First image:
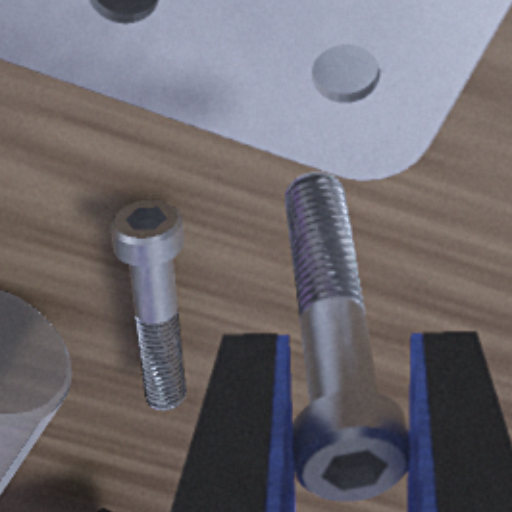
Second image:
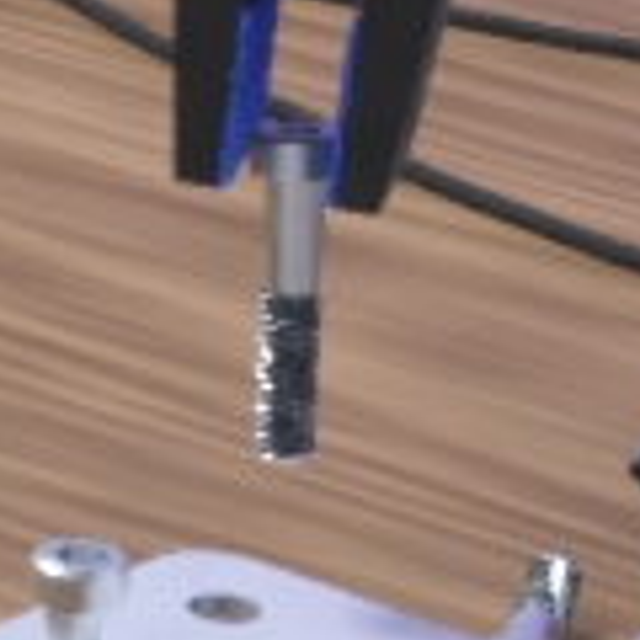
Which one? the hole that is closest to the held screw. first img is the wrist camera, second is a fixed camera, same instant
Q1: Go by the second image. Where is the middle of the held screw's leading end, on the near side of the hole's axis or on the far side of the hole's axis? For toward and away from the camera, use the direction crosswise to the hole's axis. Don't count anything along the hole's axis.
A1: far side
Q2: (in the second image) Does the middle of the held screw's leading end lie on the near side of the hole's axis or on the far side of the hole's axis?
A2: far side
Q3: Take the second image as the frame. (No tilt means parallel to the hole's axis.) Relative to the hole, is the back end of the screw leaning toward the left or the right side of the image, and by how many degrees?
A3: Toward the left side, 4 degrees
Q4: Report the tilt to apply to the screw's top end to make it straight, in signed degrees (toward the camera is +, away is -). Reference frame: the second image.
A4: +7°
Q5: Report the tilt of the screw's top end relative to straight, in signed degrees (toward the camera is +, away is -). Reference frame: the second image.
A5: -7°
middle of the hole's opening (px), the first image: [345, 74]
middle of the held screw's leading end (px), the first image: [314, 192]
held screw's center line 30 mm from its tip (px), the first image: [352, 452]
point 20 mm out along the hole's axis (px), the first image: [352, 186]
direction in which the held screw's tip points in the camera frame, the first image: [-0.13, -0.58, 0.80]
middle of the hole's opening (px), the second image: [225, 608]
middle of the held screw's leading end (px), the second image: [285, 454]
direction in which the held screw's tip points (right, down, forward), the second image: [-0.01, 0.96, 0.27]
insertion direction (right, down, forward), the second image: [-0.06, 0.92, 0.39]
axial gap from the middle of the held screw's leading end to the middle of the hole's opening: 15.1 mm
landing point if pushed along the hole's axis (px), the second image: [269, 598]
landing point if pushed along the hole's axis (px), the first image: [312, 108]
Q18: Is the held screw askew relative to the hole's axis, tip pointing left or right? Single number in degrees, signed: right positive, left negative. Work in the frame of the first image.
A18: -5
